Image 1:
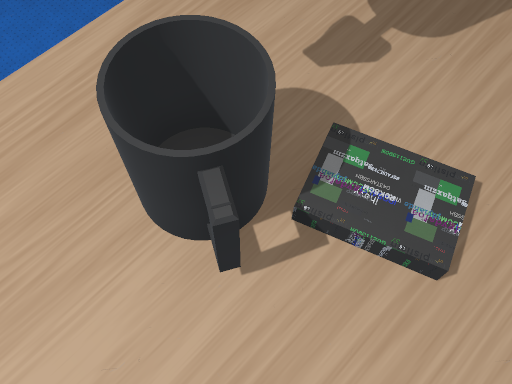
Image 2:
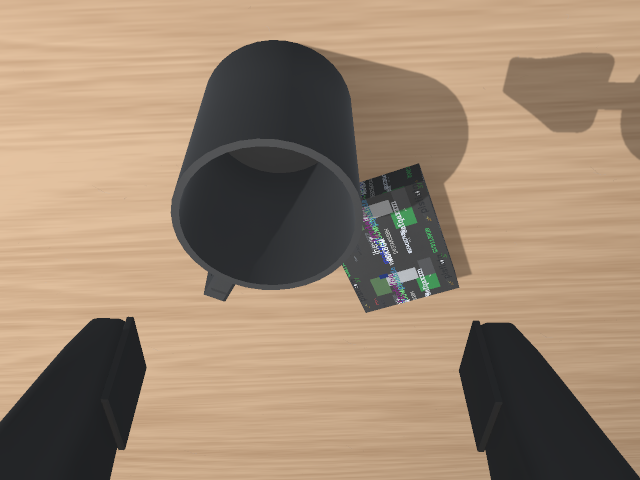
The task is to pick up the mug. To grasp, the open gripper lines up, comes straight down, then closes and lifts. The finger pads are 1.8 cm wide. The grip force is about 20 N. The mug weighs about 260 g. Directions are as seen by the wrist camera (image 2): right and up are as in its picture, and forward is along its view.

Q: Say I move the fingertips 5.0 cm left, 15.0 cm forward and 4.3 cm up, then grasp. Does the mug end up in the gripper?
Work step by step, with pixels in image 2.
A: Open fingertips: (130, 198) and (283, 200)
Their height above the table: 7.4 cm
Way in: clear.
The fingers overlap it by 2.6 cm from their tips.
Width at the pads: 0.6 cm
Once gripped, the pads press on it about 10° from head-on.
Weight: about 260 g
Center of mass: (269, 161), 3.7 cm horizontally from the middle of where it's gripped
The pads can hold that.
Answer: Yes
